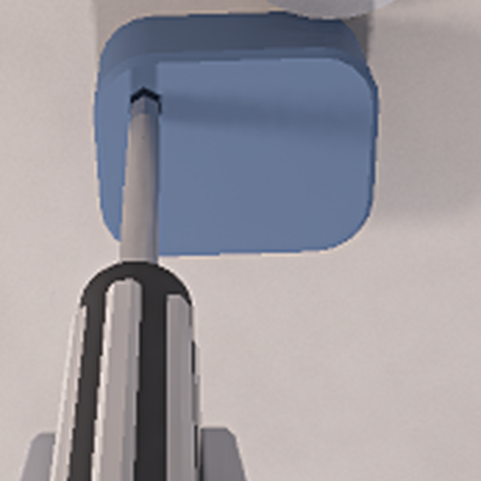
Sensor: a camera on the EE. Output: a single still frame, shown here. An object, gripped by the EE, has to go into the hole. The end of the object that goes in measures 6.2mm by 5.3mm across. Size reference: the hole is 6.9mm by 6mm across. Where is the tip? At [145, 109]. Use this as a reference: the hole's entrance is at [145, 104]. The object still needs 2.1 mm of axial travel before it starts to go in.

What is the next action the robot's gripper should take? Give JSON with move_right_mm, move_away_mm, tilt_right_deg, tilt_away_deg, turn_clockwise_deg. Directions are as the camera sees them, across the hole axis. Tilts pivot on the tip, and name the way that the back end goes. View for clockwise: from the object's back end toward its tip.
{"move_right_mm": 0.1, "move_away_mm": -0.2, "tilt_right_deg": 0, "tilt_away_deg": 0, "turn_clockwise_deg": 0}

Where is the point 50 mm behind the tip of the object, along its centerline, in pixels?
[140, 221]

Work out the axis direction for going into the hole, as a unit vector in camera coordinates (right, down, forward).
[-0.02, -0.54, 0.84]

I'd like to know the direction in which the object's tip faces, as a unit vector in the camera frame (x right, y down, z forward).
[-0.02, -0.54, 0.84]

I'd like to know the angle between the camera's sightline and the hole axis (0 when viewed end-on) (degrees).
21°

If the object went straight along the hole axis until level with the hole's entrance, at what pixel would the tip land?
[145, 105]

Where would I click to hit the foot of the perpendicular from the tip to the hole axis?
[145, 108]
